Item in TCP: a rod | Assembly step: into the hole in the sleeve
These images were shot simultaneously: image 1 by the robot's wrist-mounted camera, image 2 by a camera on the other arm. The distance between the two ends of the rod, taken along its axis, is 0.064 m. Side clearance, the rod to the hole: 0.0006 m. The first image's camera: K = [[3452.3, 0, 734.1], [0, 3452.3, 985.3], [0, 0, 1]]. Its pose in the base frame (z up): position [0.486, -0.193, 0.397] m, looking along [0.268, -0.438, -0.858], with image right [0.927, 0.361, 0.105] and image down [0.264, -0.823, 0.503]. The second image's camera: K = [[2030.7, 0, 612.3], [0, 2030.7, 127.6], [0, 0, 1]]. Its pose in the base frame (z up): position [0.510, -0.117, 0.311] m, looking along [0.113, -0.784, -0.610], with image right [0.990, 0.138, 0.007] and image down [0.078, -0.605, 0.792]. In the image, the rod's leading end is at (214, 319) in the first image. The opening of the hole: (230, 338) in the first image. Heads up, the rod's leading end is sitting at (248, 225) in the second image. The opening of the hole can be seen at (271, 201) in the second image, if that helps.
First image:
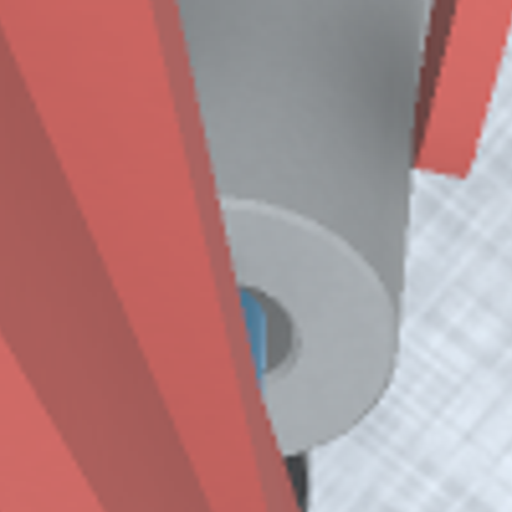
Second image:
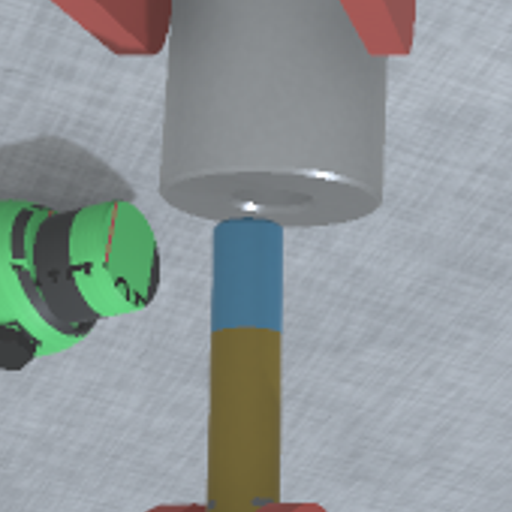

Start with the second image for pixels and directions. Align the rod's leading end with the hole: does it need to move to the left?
no

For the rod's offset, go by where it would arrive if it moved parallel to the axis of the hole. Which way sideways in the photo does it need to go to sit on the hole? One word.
right

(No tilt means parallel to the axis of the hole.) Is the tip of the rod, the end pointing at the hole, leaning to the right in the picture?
No

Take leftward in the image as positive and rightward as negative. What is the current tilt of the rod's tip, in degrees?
2°

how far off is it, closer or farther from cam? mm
closer, 3.3 mm

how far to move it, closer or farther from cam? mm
farther, 3.3 mm

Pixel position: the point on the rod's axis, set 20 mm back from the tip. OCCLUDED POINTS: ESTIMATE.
(244, 472)

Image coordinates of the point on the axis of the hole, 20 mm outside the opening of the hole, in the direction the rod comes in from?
(258, 441)

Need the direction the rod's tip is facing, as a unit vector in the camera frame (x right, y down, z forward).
[-0.04, -0.95, 0.31]

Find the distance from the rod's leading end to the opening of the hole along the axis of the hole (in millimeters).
3.0 mm

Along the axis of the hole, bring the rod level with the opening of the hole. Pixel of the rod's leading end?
(250, 189)

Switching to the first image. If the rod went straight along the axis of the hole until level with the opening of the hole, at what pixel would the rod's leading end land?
(219, 283)

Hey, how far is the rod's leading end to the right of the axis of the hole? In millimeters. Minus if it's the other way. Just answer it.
-1.0

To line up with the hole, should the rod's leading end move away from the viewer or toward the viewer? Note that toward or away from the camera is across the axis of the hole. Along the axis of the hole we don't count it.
away

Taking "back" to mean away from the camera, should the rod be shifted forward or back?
back
